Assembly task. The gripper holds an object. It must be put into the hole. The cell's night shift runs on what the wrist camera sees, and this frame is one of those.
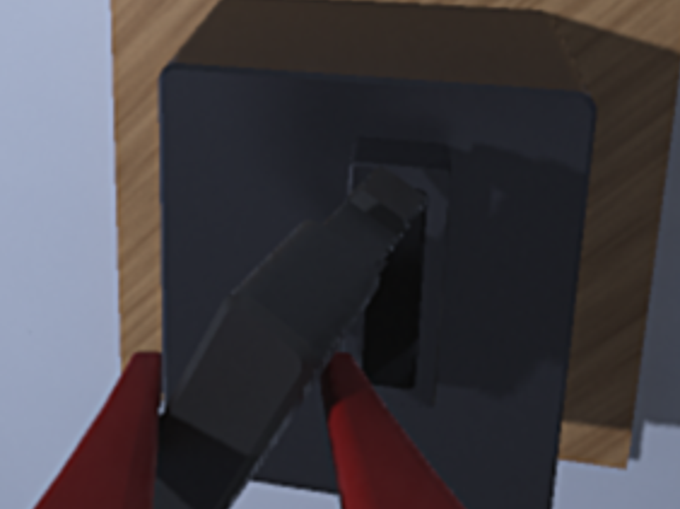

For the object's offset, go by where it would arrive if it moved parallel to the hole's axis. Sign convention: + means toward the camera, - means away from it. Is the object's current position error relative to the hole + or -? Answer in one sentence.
The error is +.
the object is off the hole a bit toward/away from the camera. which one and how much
toward, 9.4 mm
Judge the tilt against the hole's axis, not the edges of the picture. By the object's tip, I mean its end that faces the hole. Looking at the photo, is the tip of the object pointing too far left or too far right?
It's pointing too far right.
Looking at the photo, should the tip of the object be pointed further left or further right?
It should be pointed further left.
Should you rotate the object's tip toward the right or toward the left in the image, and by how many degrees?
Toward the left, 18°
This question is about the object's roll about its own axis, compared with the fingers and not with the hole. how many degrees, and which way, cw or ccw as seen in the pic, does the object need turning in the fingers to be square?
25° ccw
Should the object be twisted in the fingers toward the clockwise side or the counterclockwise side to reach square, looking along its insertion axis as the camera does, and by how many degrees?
the counterclockwise side, 25 degrees
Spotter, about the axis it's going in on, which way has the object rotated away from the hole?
Clockwise
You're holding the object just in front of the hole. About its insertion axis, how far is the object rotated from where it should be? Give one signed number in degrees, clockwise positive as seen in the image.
+25°
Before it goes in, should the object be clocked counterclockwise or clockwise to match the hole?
counterclockwise
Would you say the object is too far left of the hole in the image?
Yes
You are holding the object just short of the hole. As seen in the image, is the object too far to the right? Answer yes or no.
No
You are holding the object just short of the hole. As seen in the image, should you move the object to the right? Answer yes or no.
Yes
